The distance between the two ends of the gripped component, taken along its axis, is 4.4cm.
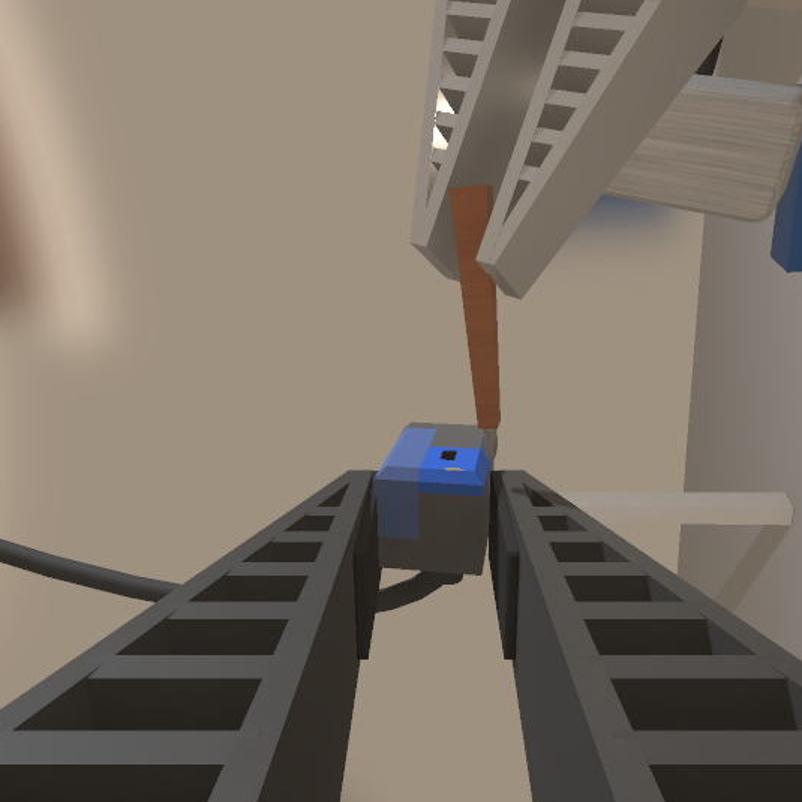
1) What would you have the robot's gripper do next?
Swing the gripped component's back end 5 deg right and 3 deg toward the camera, pivoting on its tip. Roll it 3 deg counterclockwise, as seen from its back end. Move the gripped component 7.5 mm left and 3.7 mm away from the camera. Then guide it straight in.

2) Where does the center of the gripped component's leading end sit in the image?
(492, 456)

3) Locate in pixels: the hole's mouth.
(448, 455)

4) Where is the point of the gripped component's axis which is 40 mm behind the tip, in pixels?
(473, 213)

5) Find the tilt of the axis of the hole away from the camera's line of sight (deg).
67 deg

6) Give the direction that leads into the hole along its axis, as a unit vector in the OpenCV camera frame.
[0.01, 0.95, 0.33]

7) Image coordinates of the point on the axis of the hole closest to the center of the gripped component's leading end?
(448, 448)

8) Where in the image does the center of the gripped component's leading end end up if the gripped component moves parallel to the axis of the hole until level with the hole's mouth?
(491, 464)
